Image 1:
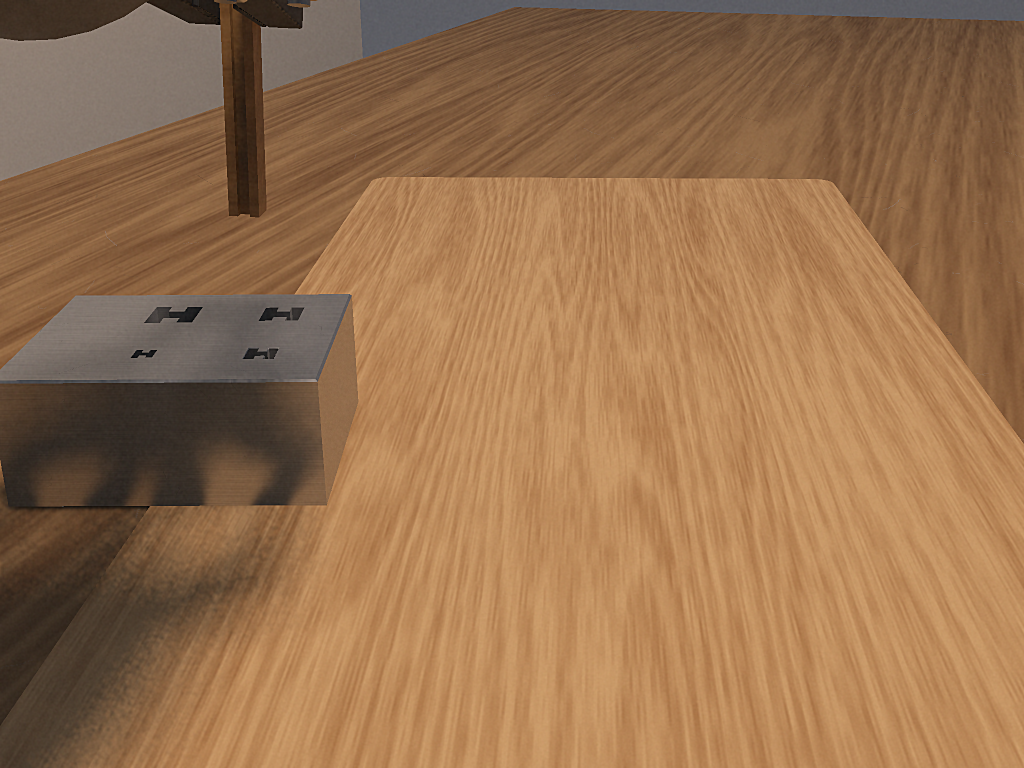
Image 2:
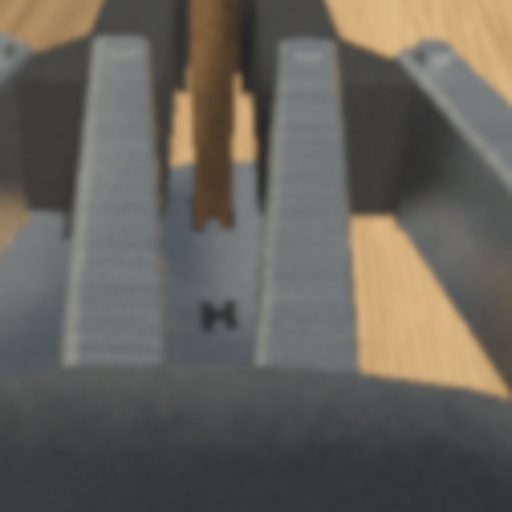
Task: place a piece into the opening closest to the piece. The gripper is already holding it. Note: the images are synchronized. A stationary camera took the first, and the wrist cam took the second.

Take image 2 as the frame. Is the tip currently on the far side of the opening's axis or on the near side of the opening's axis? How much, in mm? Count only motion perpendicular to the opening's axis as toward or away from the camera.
0.0 mm
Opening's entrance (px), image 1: [260, 353]
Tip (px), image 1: [248, 212]
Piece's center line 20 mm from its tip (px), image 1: [245, 134]
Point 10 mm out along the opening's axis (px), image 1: [257, 317]
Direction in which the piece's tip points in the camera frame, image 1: [-0.04, 0.93, 0.37]
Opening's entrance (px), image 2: [218, 315]
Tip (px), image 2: [212, 213]
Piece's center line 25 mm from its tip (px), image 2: [213, 127]
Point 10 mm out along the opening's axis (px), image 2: [217, 291]
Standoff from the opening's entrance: 38.3 mm
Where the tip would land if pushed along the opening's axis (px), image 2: [218, 315]
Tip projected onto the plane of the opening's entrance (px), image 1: [260, 353]
